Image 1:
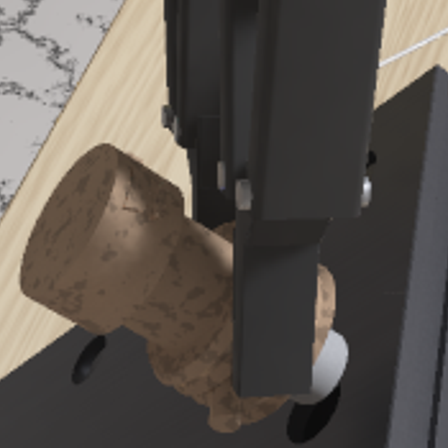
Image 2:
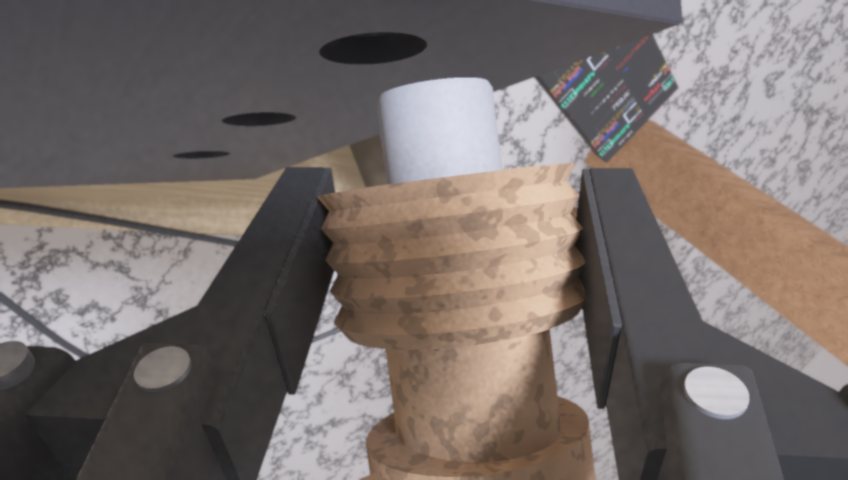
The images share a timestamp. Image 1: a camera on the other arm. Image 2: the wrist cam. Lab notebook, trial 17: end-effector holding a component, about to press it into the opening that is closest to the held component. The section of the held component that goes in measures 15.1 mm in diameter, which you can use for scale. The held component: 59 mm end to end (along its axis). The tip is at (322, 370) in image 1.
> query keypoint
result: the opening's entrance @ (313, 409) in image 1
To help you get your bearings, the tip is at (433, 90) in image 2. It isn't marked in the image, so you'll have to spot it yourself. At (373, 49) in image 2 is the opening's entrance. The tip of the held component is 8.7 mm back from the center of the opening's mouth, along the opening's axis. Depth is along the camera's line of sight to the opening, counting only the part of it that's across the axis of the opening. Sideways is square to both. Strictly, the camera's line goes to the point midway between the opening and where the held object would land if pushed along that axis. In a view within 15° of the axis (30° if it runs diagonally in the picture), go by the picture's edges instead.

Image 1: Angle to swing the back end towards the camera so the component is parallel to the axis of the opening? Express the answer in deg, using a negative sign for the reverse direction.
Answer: -1
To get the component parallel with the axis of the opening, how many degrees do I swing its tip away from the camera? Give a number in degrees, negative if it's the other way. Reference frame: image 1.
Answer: -1
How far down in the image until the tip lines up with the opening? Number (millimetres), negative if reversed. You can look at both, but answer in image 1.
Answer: +7.3
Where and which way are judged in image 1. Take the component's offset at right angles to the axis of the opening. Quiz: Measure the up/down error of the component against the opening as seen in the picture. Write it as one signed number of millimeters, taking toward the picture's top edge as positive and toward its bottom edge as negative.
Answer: +7.3 mm
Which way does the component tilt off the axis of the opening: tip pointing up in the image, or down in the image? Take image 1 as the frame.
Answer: Up
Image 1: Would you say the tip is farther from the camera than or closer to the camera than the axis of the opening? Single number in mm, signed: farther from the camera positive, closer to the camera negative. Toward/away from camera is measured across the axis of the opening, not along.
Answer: -9.9
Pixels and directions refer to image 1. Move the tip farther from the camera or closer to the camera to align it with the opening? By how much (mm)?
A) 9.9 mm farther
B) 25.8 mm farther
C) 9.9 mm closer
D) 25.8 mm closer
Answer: A
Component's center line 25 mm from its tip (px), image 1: (220, 310)
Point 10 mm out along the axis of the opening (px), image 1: (276, 385)
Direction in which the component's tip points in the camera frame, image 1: [0.78, 0.39, 0.49]
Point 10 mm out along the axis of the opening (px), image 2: (379, 118)
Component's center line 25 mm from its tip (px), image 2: (457, 280)
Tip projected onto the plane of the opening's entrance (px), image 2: (427, 23)
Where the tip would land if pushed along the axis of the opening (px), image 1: (354, 392)
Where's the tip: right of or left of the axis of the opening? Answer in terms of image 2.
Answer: Right
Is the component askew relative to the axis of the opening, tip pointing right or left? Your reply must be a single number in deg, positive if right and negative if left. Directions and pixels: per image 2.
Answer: -2
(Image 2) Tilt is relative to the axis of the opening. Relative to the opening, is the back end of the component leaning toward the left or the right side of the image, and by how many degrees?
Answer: Toward the right side, 2 degrees
